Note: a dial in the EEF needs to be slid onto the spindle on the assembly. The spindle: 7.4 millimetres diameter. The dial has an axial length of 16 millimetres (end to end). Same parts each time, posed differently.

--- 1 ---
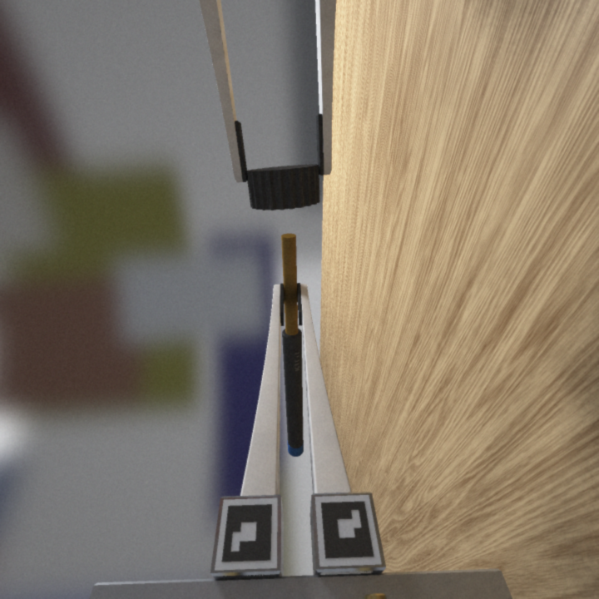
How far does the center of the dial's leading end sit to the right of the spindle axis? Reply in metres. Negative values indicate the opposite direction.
-0.0010

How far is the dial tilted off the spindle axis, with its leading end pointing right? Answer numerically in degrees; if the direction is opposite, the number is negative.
3

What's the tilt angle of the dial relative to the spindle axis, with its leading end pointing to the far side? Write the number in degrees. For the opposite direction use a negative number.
-3
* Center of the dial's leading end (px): [285, 203]
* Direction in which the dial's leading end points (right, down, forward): [0.08, 0.89, 0.45]

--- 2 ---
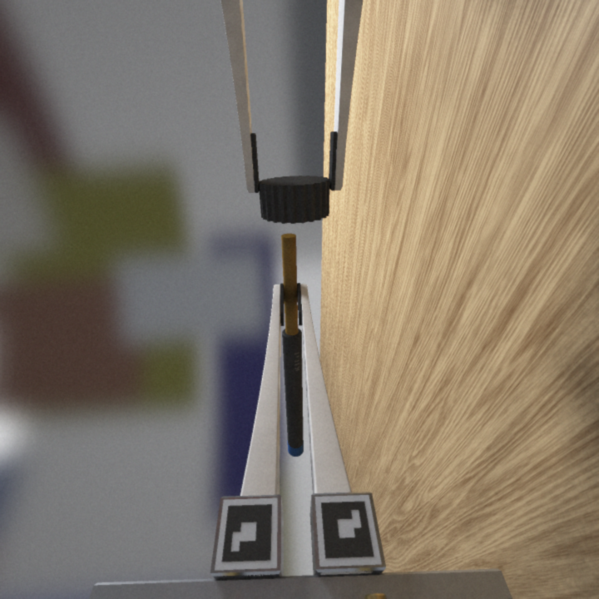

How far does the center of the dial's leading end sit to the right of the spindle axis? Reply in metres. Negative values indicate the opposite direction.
0.0035

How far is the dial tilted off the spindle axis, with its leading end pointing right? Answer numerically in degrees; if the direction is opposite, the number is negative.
1

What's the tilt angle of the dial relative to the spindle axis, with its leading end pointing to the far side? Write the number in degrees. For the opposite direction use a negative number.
0
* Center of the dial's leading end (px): [295, 214]
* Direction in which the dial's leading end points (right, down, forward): [0.04, 0.87, 0.49]
